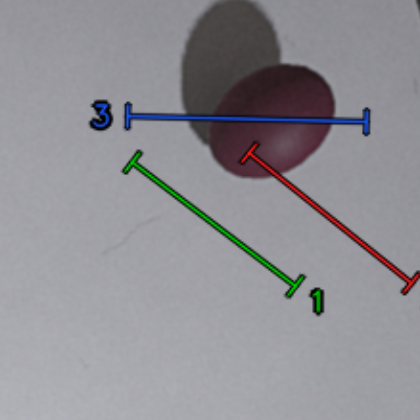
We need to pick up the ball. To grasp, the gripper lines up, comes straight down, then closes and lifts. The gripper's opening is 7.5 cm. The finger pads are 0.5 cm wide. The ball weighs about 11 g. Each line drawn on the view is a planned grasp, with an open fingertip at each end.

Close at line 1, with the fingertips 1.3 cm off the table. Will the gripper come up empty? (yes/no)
yes
